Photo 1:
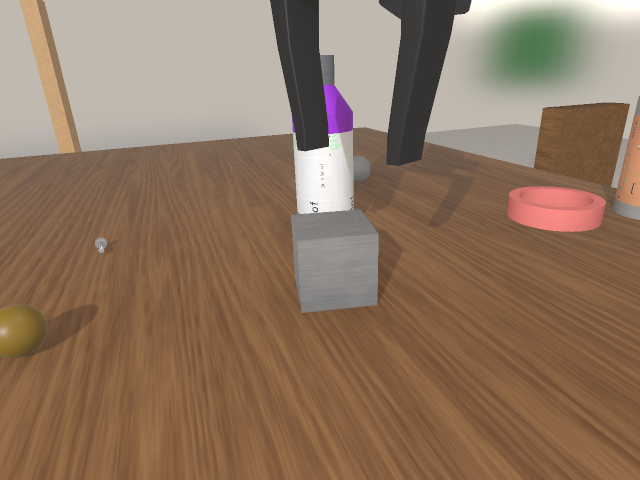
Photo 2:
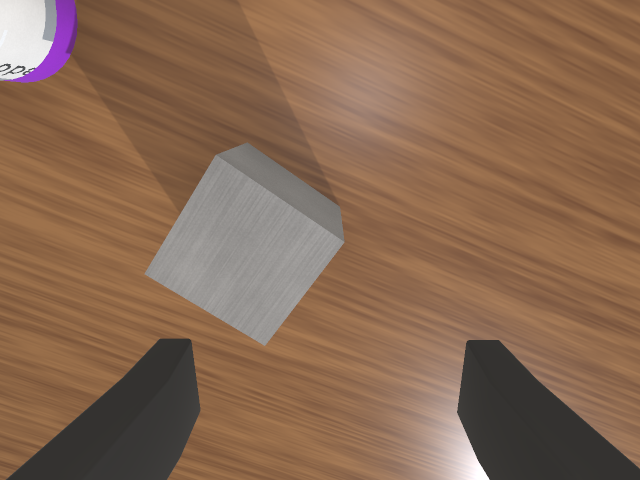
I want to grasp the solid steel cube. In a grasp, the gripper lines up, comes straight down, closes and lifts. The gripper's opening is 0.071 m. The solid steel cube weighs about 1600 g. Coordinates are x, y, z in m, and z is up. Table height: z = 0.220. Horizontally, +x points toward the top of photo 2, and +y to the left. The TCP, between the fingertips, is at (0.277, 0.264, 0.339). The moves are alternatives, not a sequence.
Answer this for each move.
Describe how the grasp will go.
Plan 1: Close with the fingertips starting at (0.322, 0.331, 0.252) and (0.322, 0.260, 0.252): It slips out as the fingers close.
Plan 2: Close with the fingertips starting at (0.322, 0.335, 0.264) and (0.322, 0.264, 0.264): It slips out as the fingers close.
